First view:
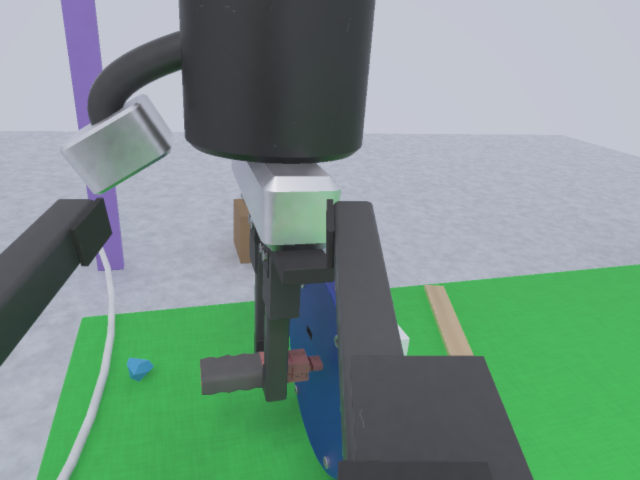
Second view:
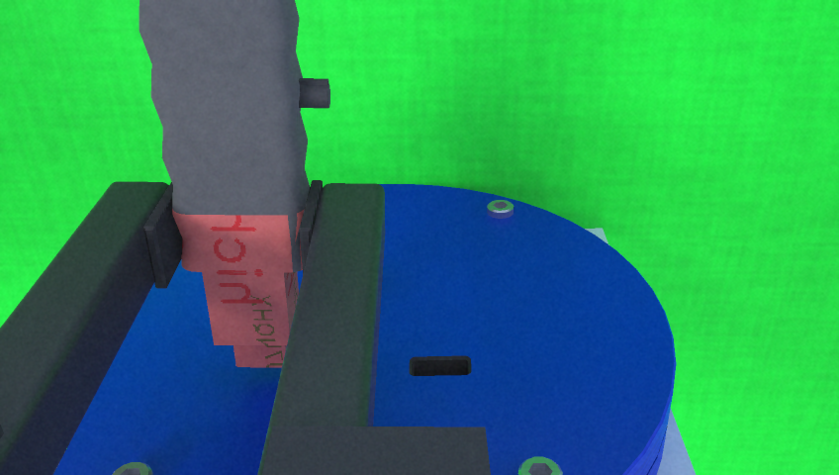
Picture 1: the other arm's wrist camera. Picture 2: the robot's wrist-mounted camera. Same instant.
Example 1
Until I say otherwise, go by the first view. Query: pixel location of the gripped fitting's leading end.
(320,362)
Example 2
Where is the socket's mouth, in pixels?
(309,332)
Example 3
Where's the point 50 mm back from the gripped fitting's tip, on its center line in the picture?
(225,373)
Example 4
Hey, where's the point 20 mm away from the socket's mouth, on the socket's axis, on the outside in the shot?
(276,337)
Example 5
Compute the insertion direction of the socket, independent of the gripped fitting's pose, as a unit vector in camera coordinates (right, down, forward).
[0.95, -0.07, 0.32]
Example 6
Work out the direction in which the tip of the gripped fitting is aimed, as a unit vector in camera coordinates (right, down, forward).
[0.96, -0.04, 0.27]
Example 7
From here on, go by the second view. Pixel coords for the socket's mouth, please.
(440,365)
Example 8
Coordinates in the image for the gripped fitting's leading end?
(263,361)
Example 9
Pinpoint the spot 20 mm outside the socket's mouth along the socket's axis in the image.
(436,269)
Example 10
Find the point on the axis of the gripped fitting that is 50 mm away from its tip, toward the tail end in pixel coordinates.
(228,79)
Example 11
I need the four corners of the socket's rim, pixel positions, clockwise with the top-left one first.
(412,358), (468,357), (468,373), (411,374)
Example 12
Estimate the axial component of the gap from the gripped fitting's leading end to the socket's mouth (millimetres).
3.2 mm
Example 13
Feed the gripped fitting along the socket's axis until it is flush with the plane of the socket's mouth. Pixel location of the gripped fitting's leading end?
(266,376)
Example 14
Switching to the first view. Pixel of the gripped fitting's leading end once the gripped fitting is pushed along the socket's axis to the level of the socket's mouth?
(326,361)
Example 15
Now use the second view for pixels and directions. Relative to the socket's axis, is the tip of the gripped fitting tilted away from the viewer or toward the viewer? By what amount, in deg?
Away, 1°
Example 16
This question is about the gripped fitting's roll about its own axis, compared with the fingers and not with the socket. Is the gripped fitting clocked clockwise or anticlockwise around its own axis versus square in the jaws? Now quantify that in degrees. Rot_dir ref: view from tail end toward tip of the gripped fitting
0°
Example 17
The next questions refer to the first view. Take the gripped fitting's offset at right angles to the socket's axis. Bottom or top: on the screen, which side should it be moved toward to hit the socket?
top
